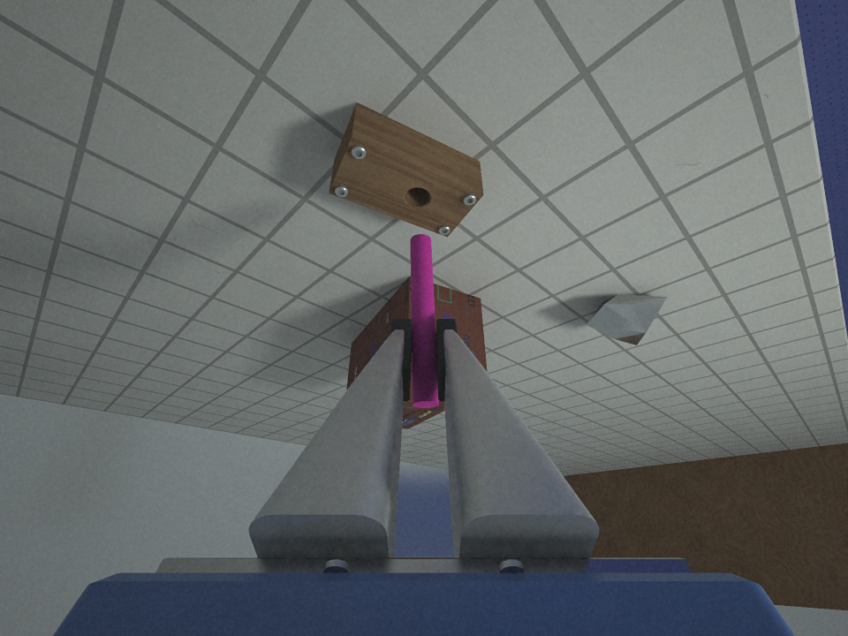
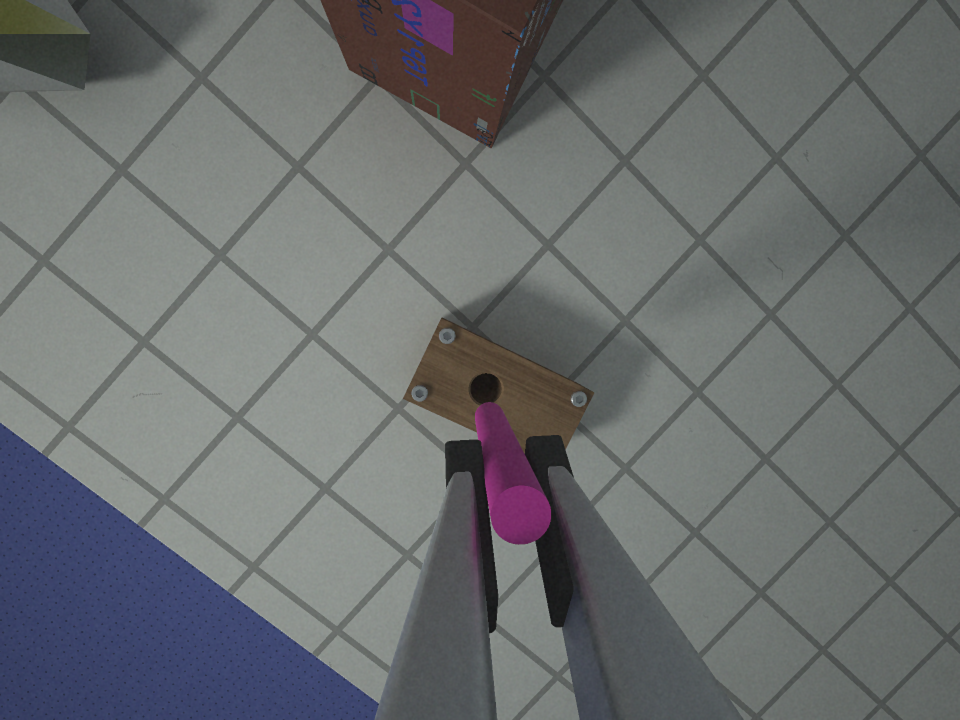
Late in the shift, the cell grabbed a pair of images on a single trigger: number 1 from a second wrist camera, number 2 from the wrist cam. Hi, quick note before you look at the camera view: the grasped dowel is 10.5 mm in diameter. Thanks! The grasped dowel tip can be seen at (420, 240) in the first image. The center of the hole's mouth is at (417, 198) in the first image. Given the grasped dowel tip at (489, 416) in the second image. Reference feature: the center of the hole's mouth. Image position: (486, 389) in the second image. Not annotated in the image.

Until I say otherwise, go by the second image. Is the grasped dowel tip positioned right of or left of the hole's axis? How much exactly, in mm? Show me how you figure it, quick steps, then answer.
Tip at (489, 416), hole at (486, 389)
Gap along the axis ≈ 33.5 mm
Pushed straight in, it lands at (482, 398)
Its miss has a component of 4.2 px left
Scale that way ≈ 2.31 px/mm
Offset = 4.2 / 2.31 = 1.8 mm
Answer: 1.8 mm left
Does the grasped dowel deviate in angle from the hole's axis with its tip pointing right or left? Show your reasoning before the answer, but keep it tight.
Tip at (489, 416)
50 mm back along its center line: (502, 458)
If it were straight, that would be at (508, 465)
The difference has a component of 5.8 px left
At about 4.06 px/mm, that's 5.8 / 4.06 = 1.4 mm
Its rear end leans asin(1.4 / 50) = 2° that way, so its tip points right
Answer: Right
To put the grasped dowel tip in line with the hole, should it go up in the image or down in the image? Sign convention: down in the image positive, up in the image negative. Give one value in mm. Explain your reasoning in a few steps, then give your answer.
Tip at (489, 416), hole at (486, 389)
Gap along the axis ≈ 33.5 mm
Pushed straight in, it lands at (482, 398)
Its miss has a component of 8.8 px down in the image
Scale that way ≈ 2.28 px/mm
Offset = 8.8 / 2.28 = 3.9 mm
Answer: -3.9
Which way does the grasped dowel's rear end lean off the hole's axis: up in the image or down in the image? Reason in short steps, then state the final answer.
Tip at (489, 416)
50 mm back along its center line: (502, 458)
If it were straight, that would be at (508, 465)
The difference has a component of 7.0 px up in the image
At about 3.96 px/mm, that's 7.0 / 3.96 = 1.8 mm
Its rear end leans asin(1.8 / 50) = 2° that way, so its tip points down in the image
Answer: Up
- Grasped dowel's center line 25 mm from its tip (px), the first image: (422, 283)
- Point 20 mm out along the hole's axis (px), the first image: (417, 225)
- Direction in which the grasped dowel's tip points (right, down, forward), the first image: [-0.03, -0.88, 0.47]
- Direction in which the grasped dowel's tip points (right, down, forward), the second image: [-0.04, -0.08, 1.00]
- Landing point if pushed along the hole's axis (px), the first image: (420, 193)
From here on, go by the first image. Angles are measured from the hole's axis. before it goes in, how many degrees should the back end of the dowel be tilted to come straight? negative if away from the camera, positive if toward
+2°
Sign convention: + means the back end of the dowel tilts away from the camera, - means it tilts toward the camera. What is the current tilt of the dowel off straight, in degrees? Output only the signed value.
+2
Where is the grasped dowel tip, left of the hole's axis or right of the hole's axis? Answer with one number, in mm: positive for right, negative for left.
1.9
